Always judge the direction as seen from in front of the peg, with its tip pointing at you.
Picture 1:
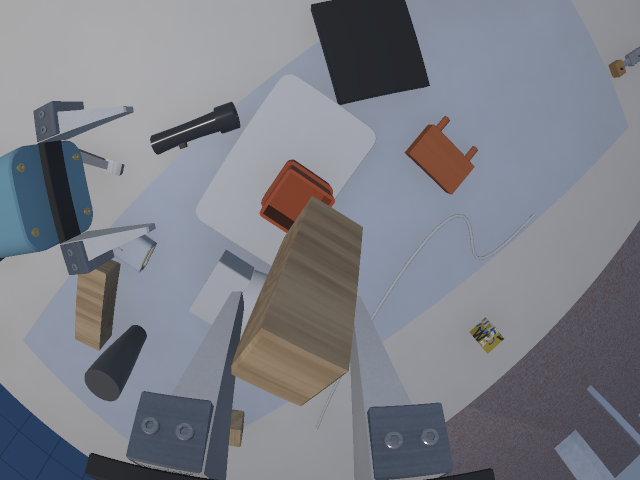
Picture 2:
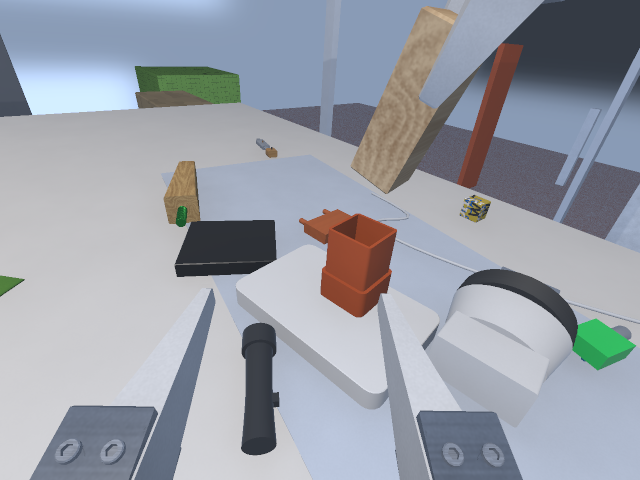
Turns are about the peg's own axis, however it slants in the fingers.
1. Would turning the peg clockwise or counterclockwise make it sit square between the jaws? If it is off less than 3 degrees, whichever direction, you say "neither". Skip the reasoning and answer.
Clockwise
